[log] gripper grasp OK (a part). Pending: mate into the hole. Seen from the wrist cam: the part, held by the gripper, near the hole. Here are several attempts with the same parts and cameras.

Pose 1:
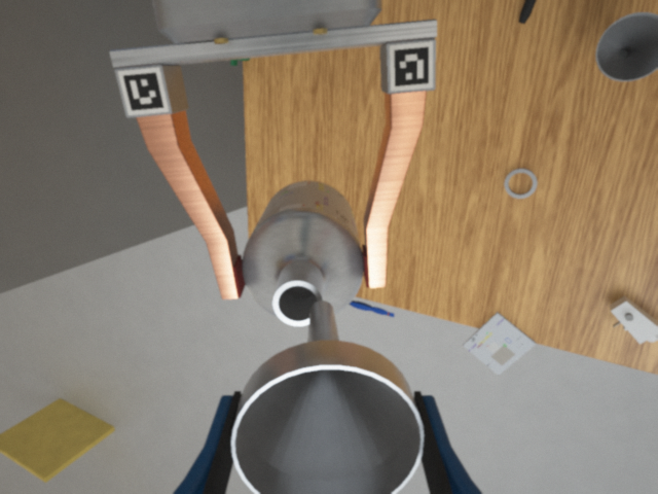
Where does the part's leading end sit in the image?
(321, 311)

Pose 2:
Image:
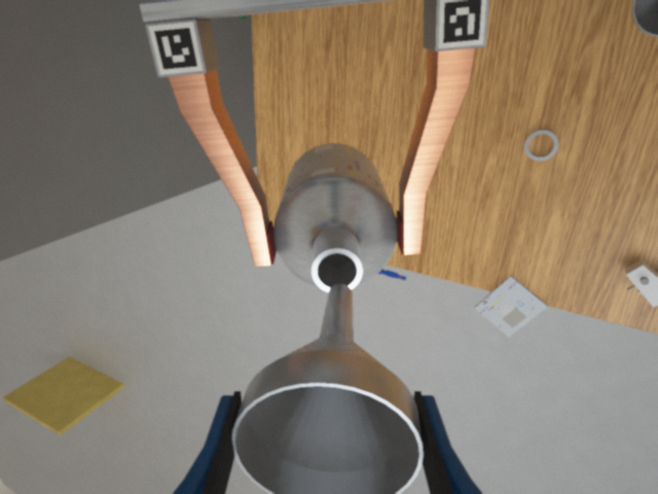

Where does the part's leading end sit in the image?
(340, 294)

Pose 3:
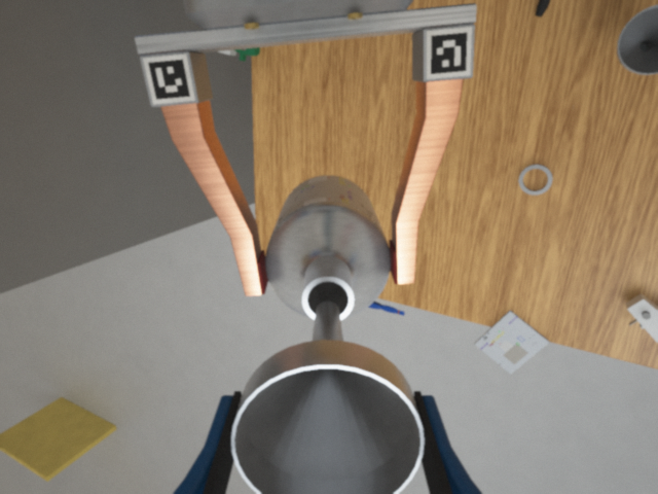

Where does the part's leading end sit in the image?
(327, 311)

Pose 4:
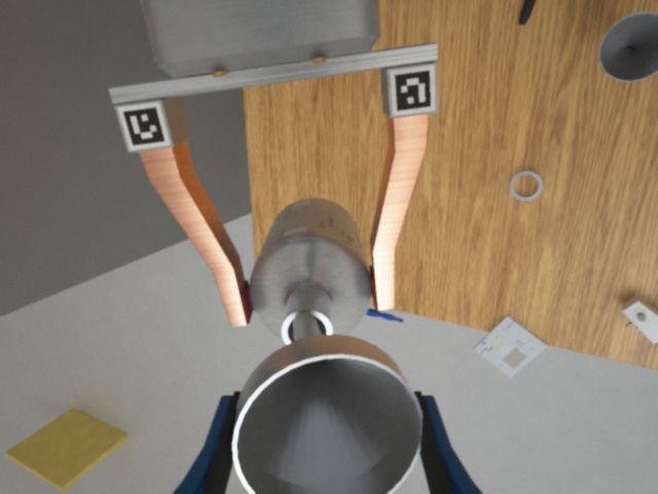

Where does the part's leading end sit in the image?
(304, 323)

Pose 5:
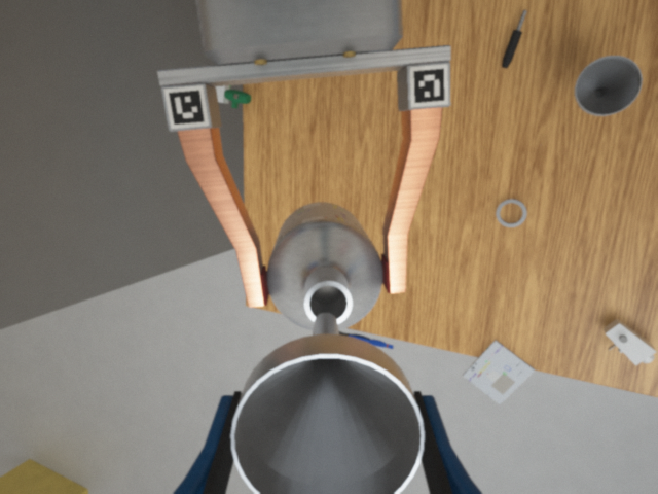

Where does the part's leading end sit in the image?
(325, 323)

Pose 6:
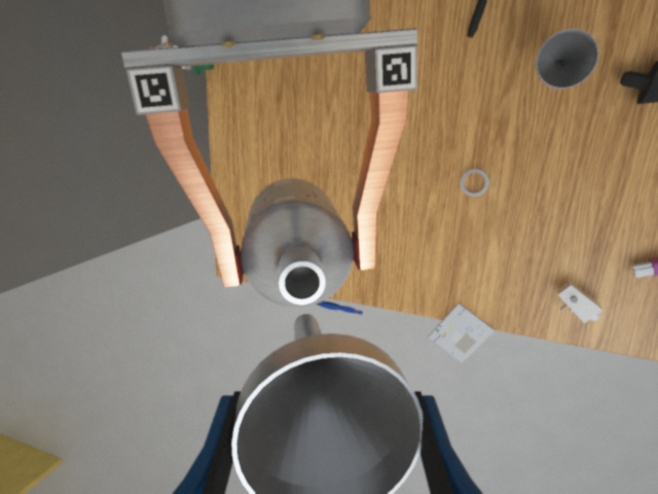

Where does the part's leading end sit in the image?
(305, 324)

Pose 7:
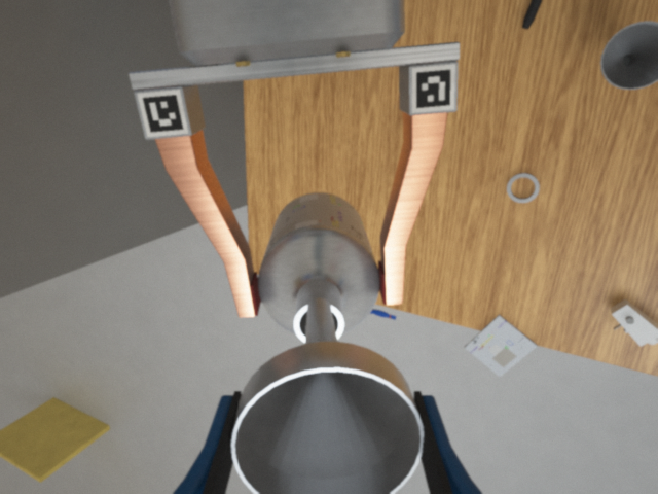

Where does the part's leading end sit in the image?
(319, 308)

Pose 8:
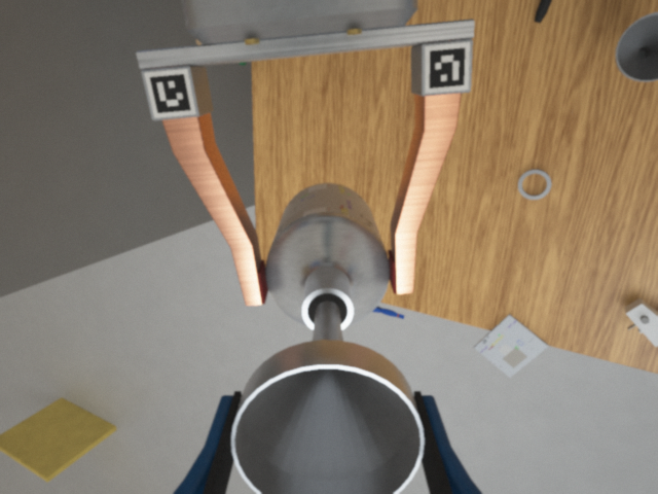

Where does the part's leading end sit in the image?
(327, 311)
